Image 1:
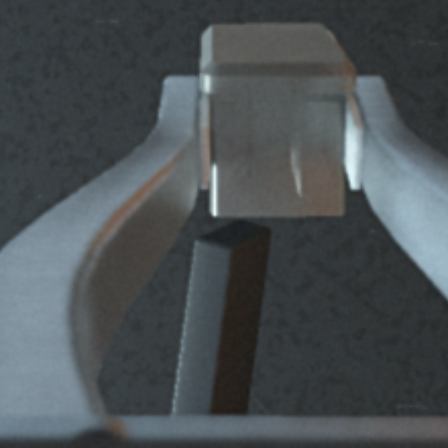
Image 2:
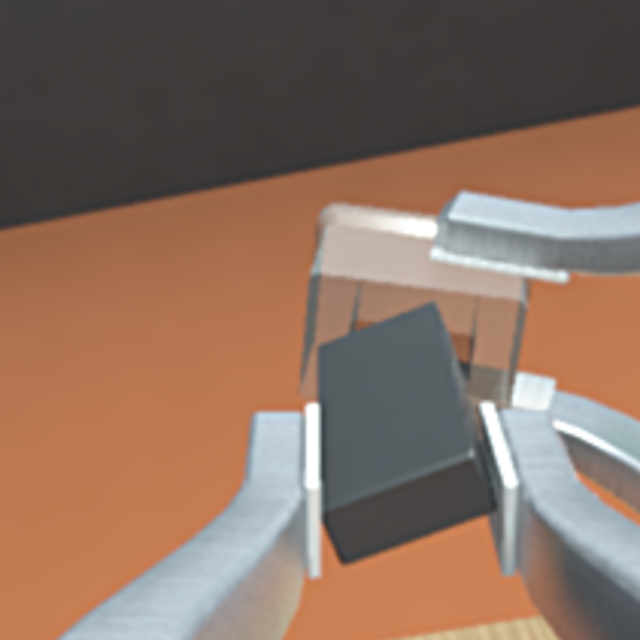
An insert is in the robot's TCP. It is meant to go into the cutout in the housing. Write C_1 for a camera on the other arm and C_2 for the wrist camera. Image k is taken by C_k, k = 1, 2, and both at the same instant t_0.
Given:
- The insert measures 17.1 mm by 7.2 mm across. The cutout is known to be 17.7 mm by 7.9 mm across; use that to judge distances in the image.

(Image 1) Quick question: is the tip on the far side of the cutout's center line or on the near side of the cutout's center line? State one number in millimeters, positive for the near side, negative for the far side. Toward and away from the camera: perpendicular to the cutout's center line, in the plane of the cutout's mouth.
-3
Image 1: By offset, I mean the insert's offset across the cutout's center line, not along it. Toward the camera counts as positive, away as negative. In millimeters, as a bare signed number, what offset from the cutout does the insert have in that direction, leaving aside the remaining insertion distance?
-3
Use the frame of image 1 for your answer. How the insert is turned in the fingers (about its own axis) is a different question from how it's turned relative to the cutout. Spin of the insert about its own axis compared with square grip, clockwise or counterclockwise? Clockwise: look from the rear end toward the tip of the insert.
Counterclockwise
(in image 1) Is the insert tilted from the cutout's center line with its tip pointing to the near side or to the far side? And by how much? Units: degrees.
Far side, 8°
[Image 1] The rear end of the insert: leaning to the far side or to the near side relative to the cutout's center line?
Near side
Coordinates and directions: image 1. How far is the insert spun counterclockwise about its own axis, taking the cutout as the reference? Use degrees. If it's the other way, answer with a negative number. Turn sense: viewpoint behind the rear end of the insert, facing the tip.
+28
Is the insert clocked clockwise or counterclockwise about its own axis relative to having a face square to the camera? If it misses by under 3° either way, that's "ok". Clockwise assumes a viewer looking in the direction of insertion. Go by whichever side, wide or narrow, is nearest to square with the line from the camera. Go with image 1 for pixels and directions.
Counterclockwise
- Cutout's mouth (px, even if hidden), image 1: (272, 180)
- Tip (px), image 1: (235, 232)
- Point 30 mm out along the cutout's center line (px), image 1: (271, 346)
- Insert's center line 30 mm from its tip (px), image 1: (212, 402)
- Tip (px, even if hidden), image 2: (384, 345)
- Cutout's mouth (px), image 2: (409, 351)
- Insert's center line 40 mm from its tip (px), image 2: (403, 481)
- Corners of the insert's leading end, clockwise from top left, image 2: (319, 347), (432, 303), (449, 344), (337, 387)
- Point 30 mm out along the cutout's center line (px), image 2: (391, 467)
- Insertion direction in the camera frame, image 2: [0.16, -0.41, 0.90]
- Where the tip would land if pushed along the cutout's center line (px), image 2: (391, 310)
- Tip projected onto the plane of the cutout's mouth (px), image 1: (235, 173)
